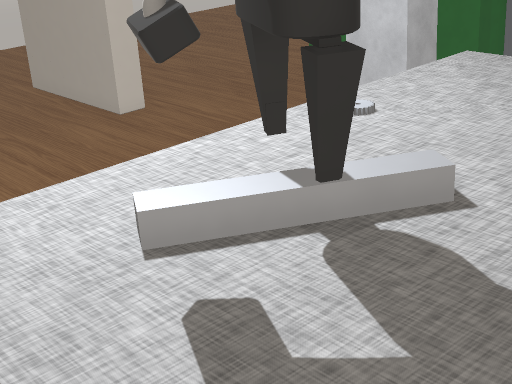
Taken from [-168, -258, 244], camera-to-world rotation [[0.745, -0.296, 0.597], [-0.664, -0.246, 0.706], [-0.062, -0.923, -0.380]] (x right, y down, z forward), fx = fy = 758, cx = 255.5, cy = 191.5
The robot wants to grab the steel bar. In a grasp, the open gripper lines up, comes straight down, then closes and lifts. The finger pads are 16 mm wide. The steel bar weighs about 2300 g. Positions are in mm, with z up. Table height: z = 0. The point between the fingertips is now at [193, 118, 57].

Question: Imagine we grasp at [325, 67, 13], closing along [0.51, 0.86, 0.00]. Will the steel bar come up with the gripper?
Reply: No.
